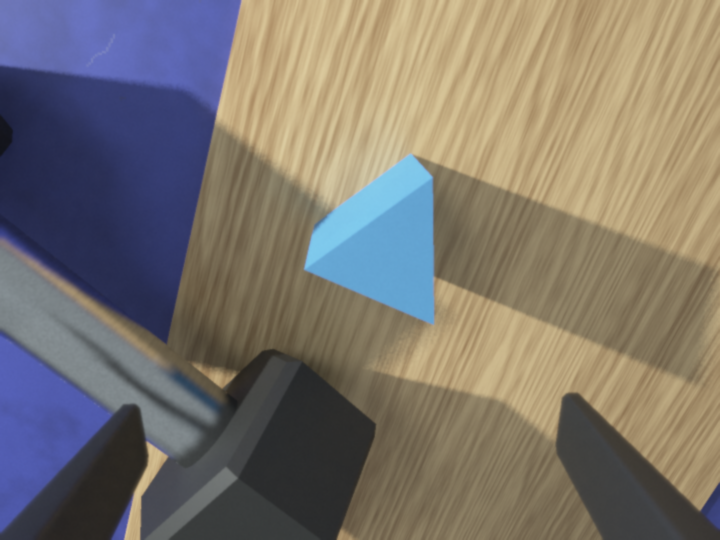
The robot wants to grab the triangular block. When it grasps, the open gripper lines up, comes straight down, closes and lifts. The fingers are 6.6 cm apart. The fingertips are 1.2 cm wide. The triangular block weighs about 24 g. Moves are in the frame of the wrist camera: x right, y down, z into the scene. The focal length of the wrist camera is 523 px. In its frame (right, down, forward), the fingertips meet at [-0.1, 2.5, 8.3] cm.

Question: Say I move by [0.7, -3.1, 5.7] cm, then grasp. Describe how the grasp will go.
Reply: It's held firmly, and lifts cleanly.
